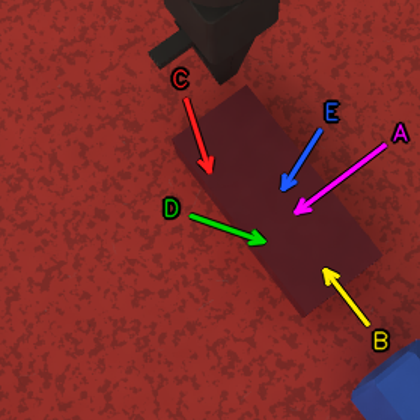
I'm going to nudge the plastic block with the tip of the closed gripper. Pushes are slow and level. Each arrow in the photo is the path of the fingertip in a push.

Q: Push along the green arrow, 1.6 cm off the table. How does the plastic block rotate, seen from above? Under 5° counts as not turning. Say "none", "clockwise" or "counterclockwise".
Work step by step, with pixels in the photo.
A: The push goes from (191, 216) to (263, 241).
In the photo, it goes mostly right.
The center of mass is at (274, 202).
The push's line passes below the center of mass.
Pushing right, below the center of mass, turns it counterclockwise.
Answer: counterclockwise
